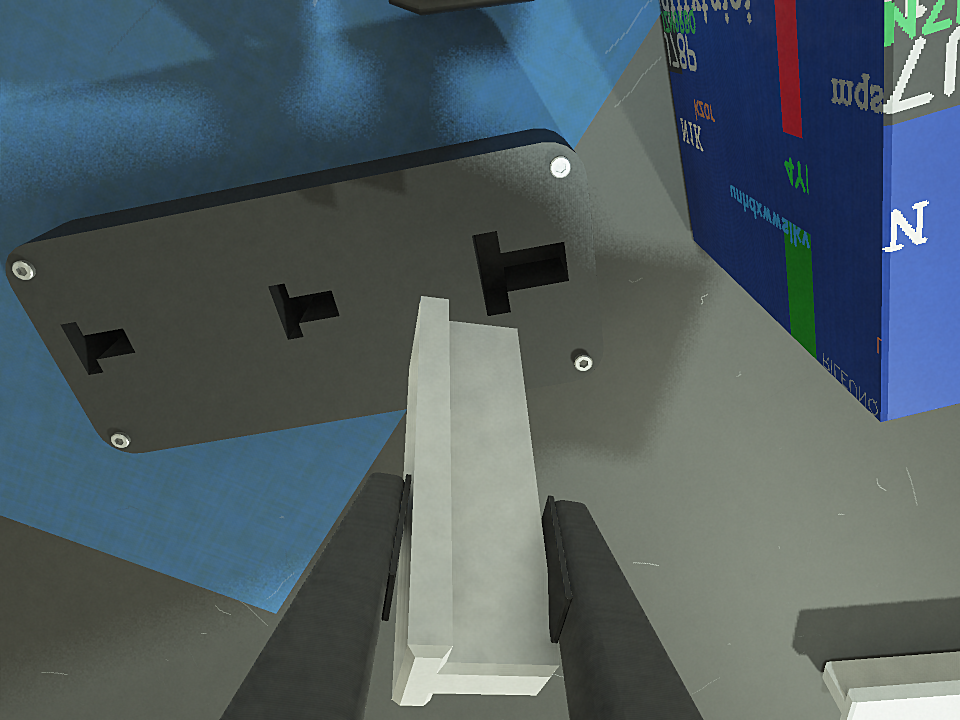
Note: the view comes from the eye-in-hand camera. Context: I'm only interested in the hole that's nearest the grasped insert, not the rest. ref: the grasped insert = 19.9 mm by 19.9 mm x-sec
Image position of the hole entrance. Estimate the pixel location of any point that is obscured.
[523, 269]
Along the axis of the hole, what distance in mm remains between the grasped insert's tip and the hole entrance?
23.1 mm
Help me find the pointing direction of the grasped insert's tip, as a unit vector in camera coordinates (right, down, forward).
[-0.04, -0.71, 0.70]
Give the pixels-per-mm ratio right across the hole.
4.3
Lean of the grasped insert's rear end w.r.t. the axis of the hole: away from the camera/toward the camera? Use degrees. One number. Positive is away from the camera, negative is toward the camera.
16
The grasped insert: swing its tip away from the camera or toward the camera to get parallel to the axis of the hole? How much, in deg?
16° away
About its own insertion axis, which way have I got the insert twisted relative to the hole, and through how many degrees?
Clockwise, through 21 degrees.
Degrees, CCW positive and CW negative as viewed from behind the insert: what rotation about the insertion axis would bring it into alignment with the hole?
21°
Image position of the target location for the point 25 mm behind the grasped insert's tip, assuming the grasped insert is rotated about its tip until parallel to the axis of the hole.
[463, 403]
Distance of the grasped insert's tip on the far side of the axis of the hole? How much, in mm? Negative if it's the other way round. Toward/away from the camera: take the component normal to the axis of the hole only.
4.1
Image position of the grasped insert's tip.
[463, 336]
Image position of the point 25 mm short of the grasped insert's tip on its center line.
[467, 434]
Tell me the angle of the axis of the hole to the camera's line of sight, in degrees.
21
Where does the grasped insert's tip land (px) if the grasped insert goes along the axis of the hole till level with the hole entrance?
[464, 292]
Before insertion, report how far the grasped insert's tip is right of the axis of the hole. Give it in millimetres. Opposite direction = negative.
-14.2
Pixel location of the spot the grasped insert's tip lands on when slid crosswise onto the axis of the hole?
[532, 310]
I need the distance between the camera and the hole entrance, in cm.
14.5 cm
